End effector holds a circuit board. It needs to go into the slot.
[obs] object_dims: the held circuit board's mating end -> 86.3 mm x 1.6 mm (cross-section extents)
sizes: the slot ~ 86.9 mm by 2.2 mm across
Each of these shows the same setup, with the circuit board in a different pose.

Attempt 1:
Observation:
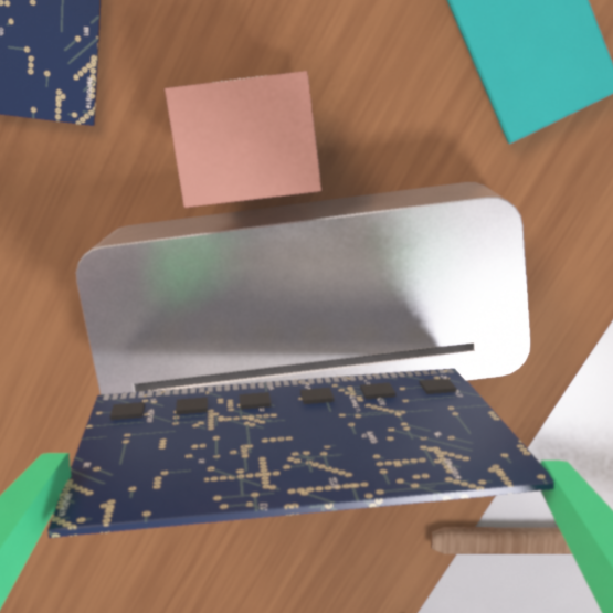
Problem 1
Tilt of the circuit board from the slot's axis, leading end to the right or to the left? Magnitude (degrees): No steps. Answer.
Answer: left, 7 degrees
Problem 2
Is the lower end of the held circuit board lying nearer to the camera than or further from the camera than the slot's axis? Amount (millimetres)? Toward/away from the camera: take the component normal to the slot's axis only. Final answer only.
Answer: further, 0.5 mm
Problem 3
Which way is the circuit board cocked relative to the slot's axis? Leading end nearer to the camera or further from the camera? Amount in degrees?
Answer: further, 2 degrees
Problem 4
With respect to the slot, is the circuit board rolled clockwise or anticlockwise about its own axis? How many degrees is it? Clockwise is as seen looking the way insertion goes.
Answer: clockwise, 5 degrees
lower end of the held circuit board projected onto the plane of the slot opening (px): (282, 368)
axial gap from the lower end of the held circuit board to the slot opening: 10.5 mm

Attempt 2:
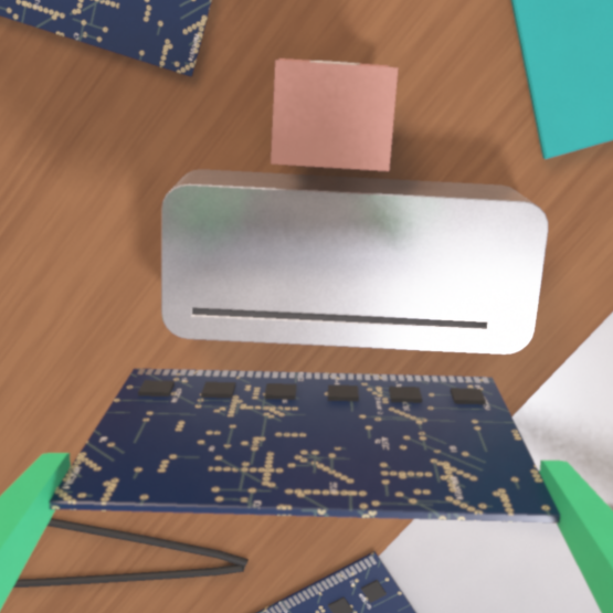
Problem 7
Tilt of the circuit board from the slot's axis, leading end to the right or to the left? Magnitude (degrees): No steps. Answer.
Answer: right, 2 degrees
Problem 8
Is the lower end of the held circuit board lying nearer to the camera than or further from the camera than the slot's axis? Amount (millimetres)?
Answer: nearer, 1.4 mm
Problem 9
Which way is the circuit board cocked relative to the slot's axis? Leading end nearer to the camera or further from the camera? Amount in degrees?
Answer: further, 1 degree
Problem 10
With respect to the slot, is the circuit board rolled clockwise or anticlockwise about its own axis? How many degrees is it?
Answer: anticlockwise, 2 degrees
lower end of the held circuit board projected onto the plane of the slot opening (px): (311, 316)
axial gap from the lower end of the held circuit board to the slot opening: 45.2 mm

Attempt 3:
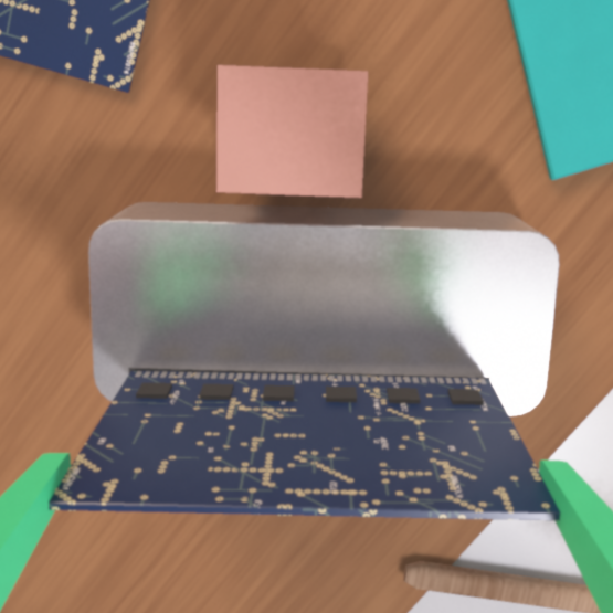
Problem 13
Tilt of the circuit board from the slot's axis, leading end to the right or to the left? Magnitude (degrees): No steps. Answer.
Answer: right, 1 degree
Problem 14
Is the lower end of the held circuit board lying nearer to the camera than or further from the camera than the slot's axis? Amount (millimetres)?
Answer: nearer, 0.3 mm
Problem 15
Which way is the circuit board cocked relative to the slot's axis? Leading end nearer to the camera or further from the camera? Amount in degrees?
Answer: nearer, 1 degree
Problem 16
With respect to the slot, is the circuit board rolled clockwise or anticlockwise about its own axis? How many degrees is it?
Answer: anticlockwise, 1 degree
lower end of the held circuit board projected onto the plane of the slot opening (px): (310, 376)
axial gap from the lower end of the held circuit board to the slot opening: 0.7 mm

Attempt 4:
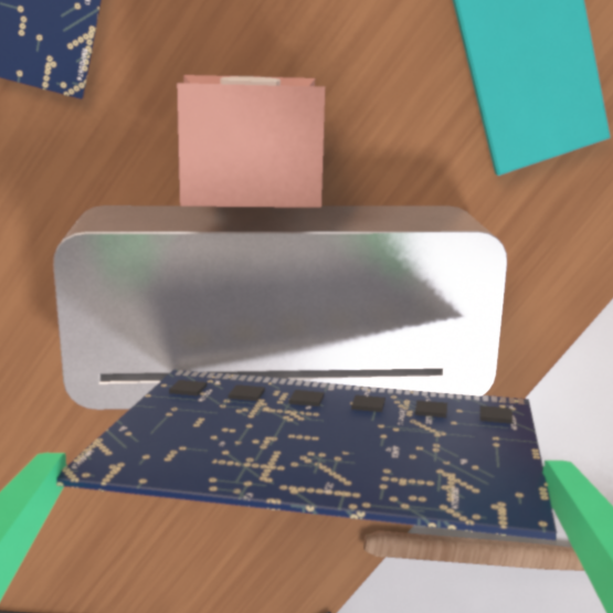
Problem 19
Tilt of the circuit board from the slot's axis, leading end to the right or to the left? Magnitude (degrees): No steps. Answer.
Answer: right, 14 degrees
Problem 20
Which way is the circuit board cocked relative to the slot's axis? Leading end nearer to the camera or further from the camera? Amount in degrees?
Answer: further, 9 degrees
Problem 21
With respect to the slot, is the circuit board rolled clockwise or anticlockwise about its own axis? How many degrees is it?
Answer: 0 degrees
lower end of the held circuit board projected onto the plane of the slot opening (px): (339, 366)
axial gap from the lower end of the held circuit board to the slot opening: 12.0 mm

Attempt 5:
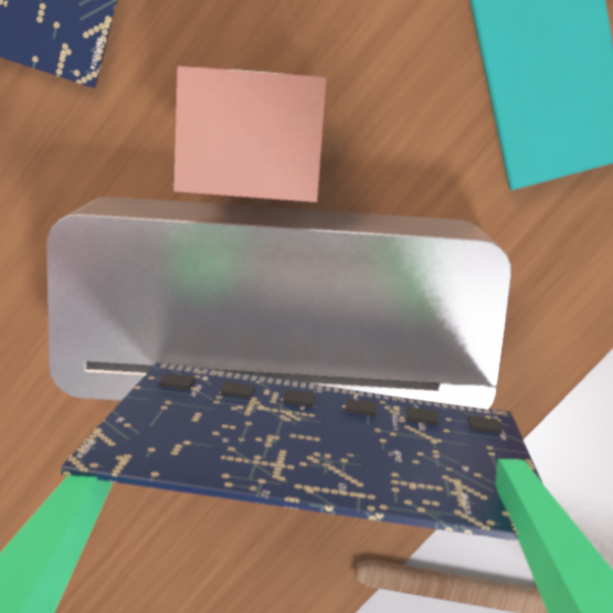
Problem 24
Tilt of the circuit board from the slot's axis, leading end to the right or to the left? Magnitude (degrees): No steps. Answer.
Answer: right, 5 degrees
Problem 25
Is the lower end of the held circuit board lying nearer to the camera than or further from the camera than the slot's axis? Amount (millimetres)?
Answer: further, 1.0 mm
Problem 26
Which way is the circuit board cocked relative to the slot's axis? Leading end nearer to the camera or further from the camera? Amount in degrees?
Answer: further, 3 degrees
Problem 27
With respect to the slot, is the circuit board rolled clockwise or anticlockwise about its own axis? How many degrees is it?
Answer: clockwise, 3 degrees
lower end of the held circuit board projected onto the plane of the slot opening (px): (331, 383)
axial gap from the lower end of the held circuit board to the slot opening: 3.8 mm

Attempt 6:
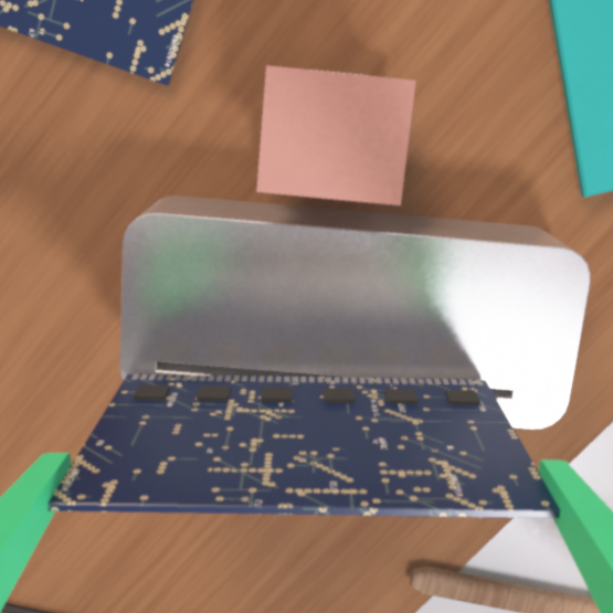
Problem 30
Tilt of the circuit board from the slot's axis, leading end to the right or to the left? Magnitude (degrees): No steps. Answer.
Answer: 0 degrees
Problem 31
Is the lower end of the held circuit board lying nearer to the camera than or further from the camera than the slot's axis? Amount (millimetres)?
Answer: nearer, 1.0 mm
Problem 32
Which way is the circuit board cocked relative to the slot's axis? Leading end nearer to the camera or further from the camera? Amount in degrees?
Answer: 0 degrees
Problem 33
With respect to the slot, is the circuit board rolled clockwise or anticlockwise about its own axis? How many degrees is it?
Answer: anticlockwise, 4 degrees
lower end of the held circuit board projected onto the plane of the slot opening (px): (307, 377)
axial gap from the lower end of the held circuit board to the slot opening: 1.2 mm

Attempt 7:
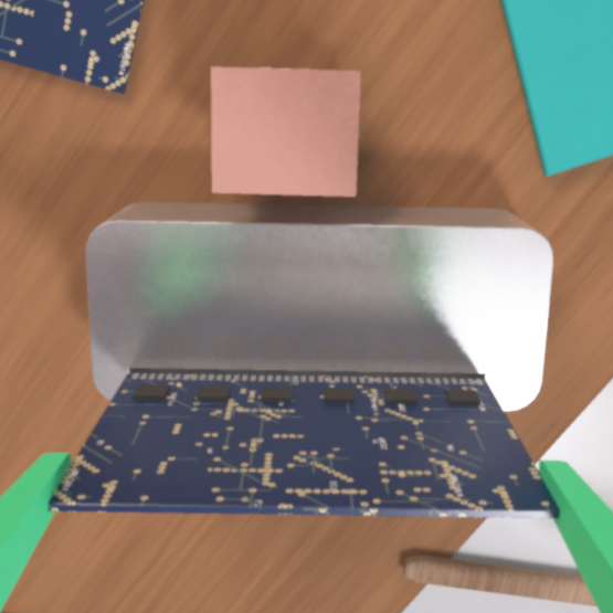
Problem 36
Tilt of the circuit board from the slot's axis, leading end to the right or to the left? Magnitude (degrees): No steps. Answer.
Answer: 0 degrees
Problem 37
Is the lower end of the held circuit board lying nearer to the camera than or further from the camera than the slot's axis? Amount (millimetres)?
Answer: 0.0 mm
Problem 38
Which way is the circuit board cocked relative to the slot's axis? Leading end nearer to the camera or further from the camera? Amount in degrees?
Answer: 0 degrees
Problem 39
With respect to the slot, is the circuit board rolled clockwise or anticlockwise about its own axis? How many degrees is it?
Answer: 0 degrees
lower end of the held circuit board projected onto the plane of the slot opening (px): (307, 375)
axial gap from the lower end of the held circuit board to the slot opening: 2.4 mm

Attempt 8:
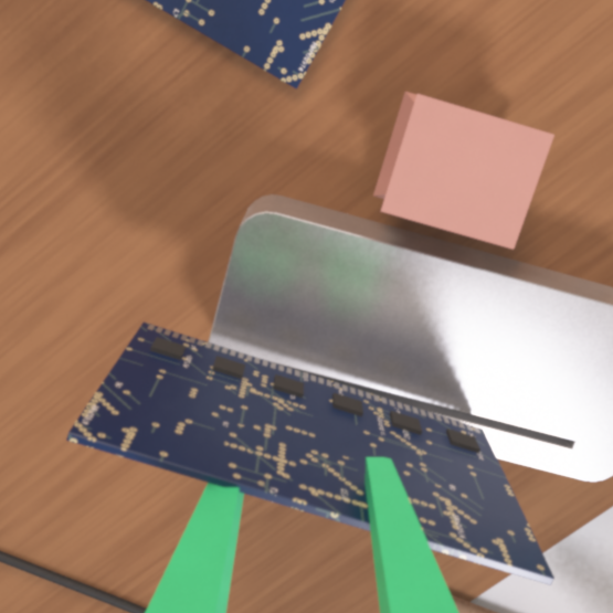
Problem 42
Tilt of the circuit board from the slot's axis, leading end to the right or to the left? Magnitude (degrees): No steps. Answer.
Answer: 0 degrees
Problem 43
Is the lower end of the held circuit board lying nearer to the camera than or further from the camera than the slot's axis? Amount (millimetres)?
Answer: nearer, 12.1 mm
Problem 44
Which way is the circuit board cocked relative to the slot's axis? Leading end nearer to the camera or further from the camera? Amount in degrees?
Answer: 0 degrees
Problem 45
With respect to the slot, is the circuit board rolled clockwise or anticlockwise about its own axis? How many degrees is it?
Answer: clockwise, 3 degrees
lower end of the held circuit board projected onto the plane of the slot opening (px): (315, 371)
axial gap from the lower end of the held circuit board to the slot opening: 4.9 mm
